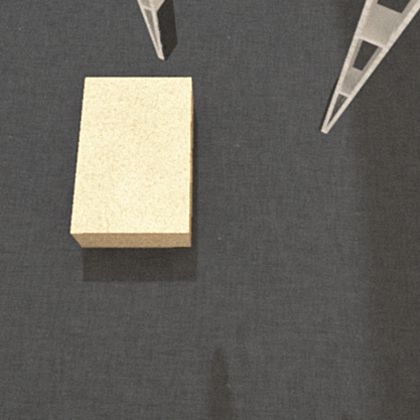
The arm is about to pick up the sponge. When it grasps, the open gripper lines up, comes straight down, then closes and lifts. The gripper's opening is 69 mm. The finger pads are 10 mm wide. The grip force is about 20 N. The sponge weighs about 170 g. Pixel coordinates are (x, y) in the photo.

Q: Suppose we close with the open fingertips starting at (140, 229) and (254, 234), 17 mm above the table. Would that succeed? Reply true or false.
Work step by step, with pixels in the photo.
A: Way in: a finger hits the sponge at (134, 230).
Answer: false
